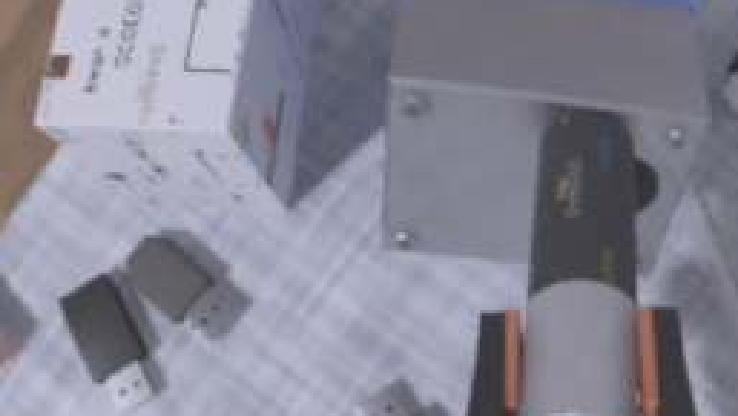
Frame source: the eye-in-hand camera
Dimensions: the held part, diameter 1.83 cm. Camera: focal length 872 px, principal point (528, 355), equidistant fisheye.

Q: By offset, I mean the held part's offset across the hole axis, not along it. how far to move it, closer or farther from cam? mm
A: farther, 13 mm

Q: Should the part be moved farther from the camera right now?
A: Yes

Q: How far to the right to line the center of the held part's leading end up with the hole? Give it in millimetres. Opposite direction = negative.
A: 5

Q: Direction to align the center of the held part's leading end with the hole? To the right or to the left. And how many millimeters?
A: Right, 5 mm

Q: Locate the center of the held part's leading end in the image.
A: (586, 148)

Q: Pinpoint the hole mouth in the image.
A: (612, 187)

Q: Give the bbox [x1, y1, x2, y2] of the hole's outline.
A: [565, 152, 659, 219]

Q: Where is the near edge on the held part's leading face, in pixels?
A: (583, 112)

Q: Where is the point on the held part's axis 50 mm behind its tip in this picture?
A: (580, 364)

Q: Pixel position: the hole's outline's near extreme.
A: (611, 152)

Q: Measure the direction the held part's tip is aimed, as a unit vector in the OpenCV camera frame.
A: [0.06, -0.82, 0.57]

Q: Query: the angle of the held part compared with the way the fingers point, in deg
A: 2.8 degrees

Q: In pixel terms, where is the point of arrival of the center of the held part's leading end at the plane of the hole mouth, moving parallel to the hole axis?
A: (586, 139)

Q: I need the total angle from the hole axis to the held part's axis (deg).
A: 2.7 degrees

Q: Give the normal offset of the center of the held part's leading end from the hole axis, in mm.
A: 14 mm
